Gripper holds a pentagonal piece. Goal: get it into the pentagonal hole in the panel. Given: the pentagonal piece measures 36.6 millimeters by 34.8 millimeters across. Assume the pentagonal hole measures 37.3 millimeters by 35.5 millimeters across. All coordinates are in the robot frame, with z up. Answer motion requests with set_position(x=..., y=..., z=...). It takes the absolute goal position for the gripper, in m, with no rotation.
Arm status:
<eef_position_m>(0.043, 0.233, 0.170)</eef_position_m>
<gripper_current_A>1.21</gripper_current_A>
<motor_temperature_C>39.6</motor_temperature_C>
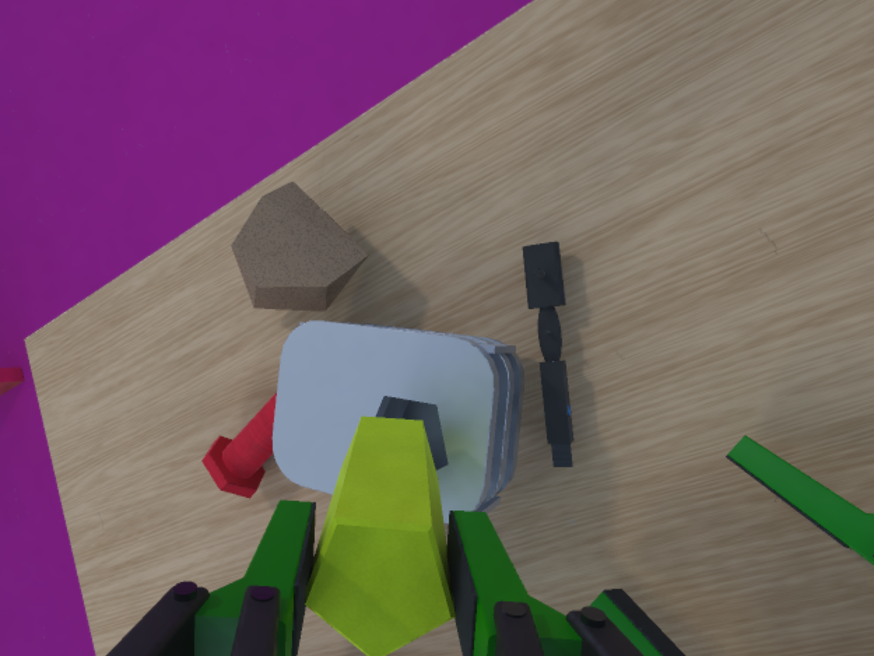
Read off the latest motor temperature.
39.6 C
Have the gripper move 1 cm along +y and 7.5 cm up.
set_position(x=0.043, y=0.243, z=0.245)
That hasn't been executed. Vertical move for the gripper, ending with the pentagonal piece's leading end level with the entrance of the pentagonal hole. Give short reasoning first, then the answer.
Now at (0.043, 0.233, 0.170)
Move by (0.000, 0.000, -0.017)
x: 0.043 + 0.000 = 0.043
y: 0.233 + 0.000 = 0.233
z: 0.170 - 0.017 = 0.153
Final answer: set_position(x=0.043, y=0.233, z=0.153)
